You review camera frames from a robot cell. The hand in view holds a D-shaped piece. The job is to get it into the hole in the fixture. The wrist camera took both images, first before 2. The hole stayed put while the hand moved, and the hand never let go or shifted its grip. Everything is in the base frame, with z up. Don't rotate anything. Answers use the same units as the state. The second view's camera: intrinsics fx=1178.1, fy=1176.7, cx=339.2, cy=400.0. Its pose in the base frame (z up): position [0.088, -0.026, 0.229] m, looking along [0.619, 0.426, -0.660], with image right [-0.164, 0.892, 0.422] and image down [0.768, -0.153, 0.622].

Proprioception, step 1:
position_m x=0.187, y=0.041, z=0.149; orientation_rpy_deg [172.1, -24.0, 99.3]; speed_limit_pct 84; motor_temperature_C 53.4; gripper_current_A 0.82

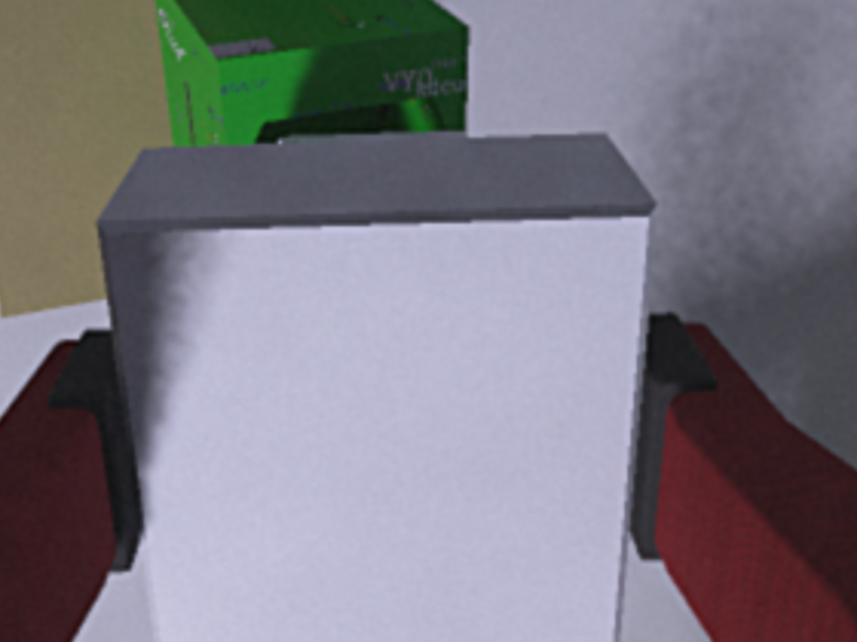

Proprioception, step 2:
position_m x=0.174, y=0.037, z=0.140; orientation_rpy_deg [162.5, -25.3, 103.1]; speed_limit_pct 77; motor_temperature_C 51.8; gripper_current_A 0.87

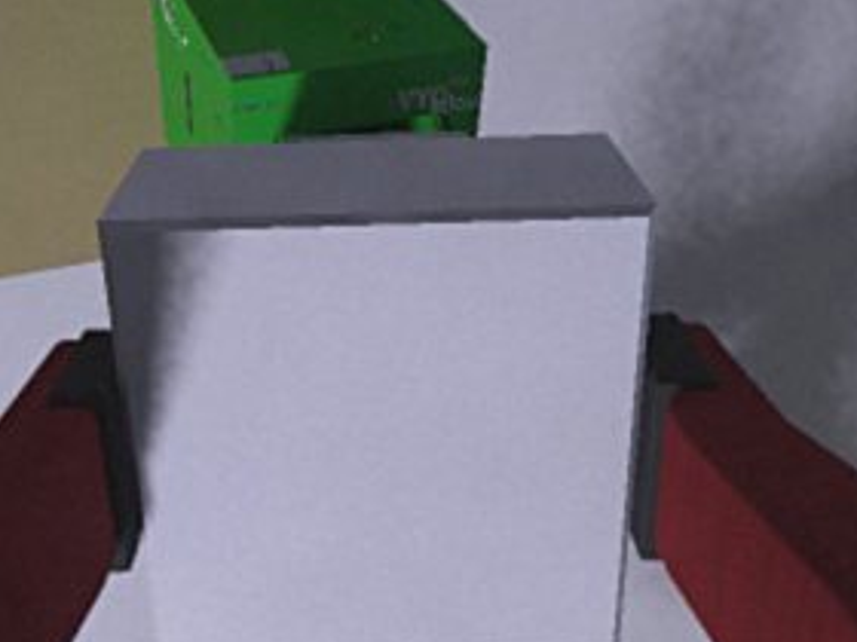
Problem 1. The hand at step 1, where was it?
x=0.187, y=0.041, z=0.149
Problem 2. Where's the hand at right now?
x=0.174, y=0.037, z=0.140
